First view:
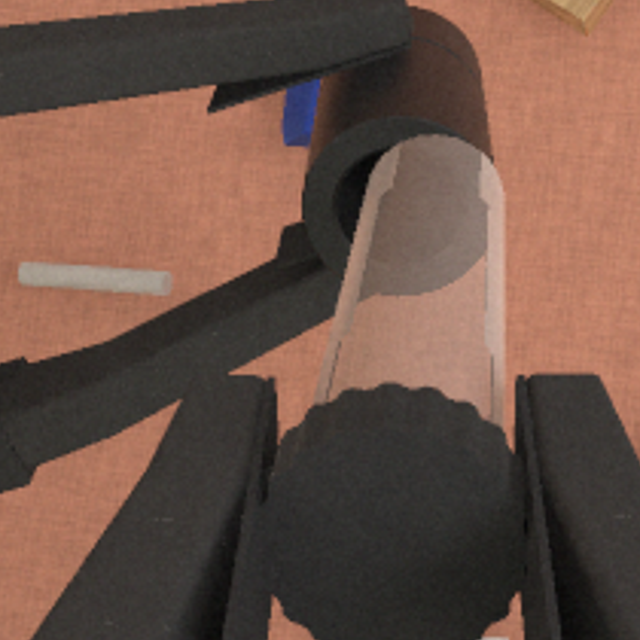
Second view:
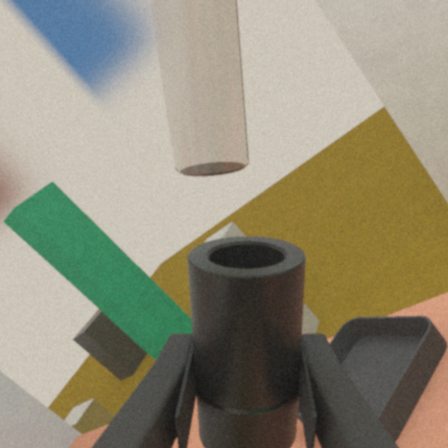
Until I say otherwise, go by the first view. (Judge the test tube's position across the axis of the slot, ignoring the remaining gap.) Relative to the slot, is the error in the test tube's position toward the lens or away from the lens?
Toward the lens

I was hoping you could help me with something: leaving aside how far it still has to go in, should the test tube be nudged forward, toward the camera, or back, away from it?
back

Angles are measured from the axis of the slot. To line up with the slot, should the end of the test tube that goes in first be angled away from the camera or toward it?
toward

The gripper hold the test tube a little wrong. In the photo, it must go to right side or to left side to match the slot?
Left side

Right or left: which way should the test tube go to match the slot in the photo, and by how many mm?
Left, 5 mm

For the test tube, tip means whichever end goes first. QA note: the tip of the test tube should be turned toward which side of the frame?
Left

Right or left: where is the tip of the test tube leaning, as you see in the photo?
right
